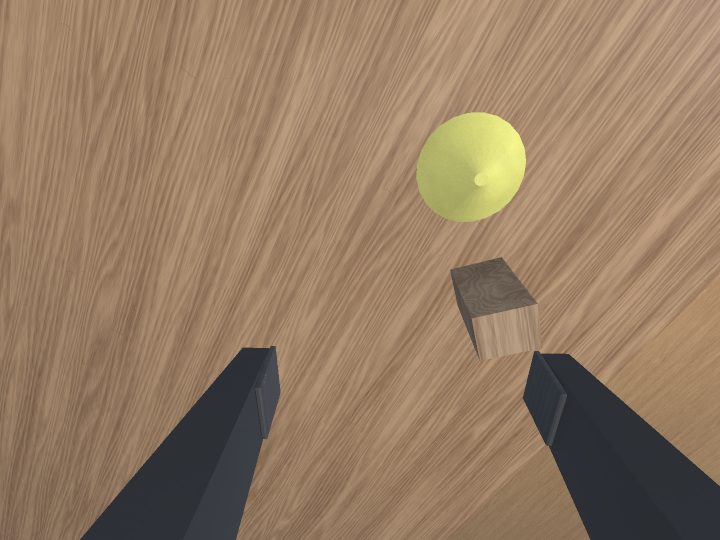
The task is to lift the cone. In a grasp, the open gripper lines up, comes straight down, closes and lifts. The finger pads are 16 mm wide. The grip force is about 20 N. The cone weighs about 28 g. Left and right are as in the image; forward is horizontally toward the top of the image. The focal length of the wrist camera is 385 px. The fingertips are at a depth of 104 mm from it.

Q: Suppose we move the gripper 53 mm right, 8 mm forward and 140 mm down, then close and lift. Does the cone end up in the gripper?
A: No

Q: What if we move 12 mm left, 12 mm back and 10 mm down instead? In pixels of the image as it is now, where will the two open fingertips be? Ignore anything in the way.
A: (250, 378) and (469, 382)

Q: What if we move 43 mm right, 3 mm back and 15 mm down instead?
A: (428, 345) and (649, 349)

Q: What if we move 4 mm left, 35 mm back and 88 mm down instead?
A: (313, 311) and (443, 313)

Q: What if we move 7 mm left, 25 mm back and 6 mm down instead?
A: (267, 421) and (482, 425)

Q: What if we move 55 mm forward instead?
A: (255, 163) and (575, 167)

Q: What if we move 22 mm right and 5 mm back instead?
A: (360, 384) and (606, 390)

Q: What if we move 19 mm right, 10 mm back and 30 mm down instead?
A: (354, 336) and (546, 340)

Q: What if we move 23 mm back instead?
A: (285, 430) and (513, 435)
